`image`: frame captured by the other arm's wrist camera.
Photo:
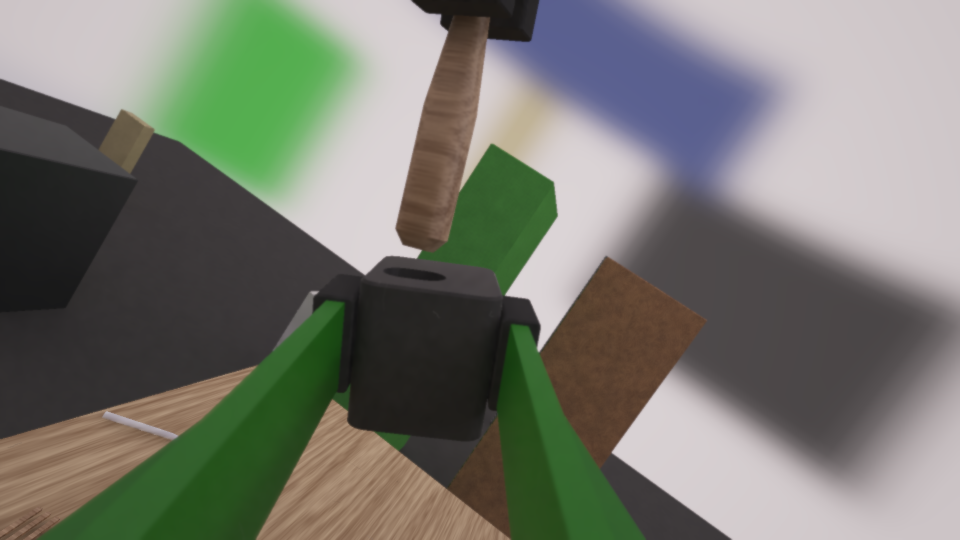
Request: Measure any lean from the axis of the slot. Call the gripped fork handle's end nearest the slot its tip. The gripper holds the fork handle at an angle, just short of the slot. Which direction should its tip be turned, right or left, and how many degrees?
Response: Right, 6 degrees
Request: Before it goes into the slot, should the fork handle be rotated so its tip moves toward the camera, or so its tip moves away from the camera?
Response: It should be rotated so its tip moves away from the camera.
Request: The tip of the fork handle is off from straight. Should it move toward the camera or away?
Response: away
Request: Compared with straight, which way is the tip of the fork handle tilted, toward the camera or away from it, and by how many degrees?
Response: Toward the camera, 6°
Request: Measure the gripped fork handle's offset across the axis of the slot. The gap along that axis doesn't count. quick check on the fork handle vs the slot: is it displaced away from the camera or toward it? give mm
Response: away from the camera, 2.3 mm
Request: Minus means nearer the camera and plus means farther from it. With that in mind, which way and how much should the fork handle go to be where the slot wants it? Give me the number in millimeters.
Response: -2.3 mm
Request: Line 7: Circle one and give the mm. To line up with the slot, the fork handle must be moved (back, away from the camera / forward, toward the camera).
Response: Forward, toward the camera, 2.3 mm
